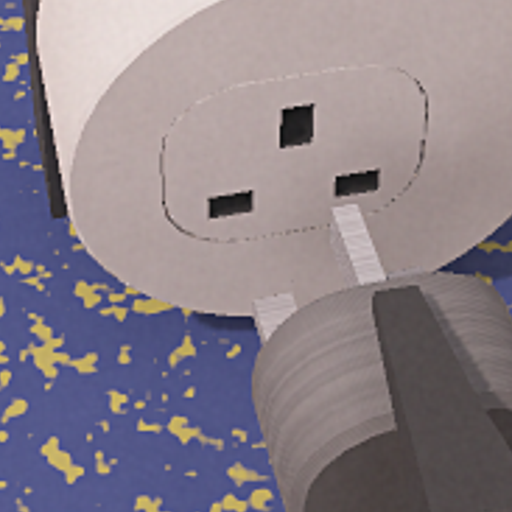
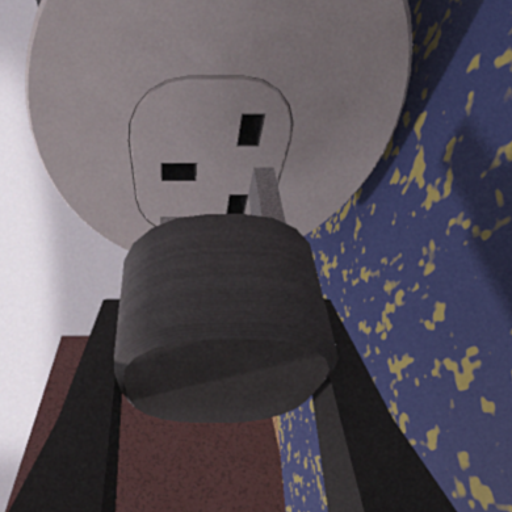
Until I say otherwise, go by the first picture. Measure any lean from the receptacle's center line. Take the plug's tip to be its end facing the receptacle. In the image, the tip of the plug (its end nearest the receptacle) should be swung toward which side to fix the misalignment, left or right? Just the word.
right
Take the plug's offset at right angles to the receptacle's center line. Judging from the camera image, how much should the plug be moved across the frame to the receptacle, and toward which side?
2.2 mm toward the left
